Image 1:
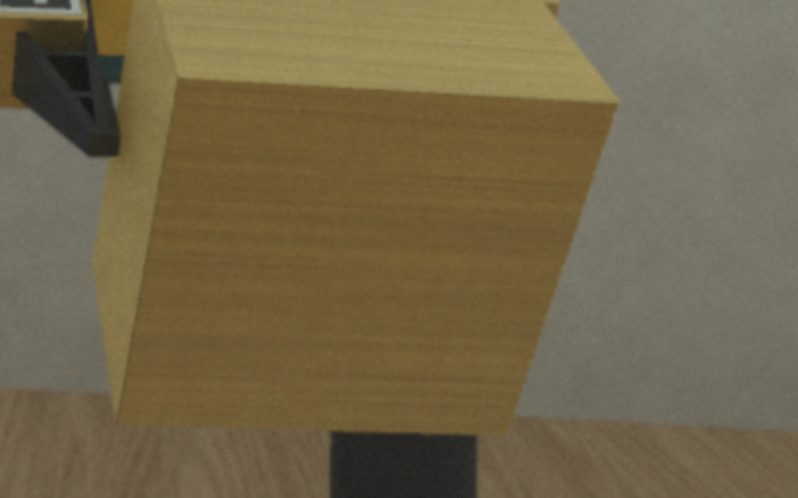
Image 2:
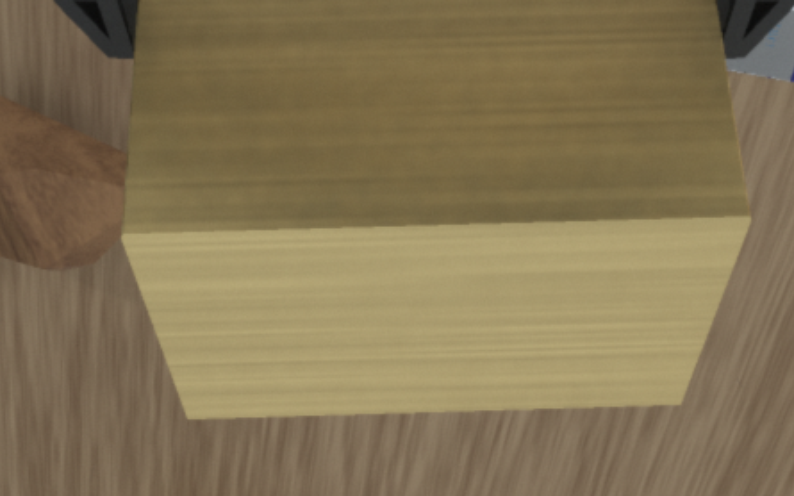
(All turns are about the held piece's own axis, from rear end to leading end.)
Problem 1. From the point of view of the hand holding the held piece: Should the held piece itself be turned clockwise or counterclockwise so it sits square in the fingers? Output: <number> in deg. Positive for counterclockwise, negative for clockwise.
-2
